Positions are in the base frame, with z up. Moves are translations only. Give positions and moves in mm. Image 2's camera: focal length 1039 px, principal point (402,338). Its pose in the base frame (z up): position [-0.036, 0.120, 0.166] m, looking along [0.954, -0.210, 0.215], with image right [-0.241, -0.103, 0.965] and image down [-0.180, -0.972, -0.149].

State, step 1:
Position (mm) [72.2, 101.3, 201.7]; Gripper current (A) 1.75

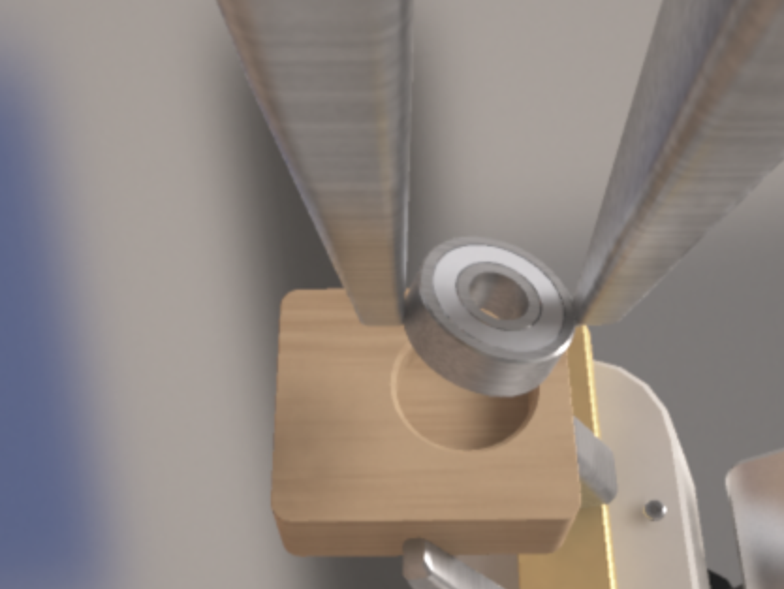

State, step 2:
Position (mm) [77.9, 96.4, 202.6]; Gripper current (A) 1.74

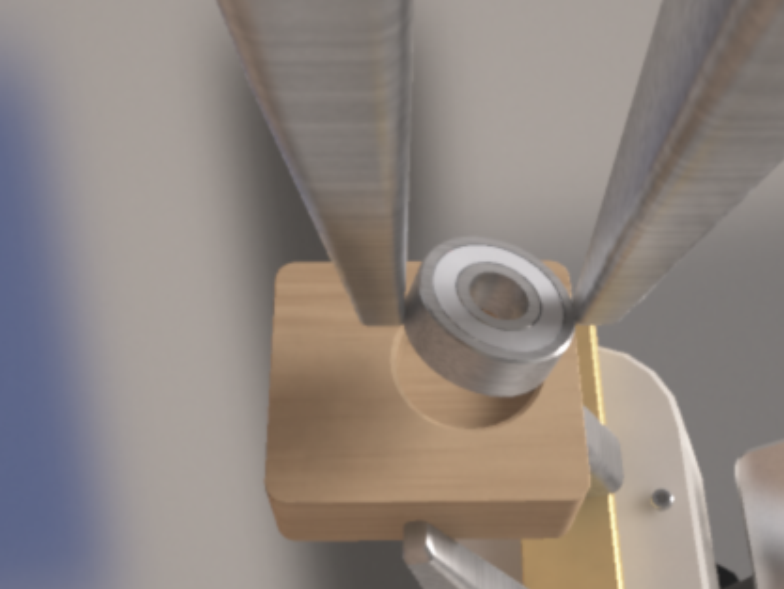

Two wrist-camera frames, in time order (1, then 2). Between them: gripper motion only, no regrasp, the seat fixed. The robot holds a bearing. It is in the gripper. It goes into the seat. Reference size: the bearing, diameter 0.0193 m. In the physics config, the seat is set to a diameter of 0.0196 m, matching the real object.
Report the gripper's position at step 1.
[72.2, 101.3, 201.7]
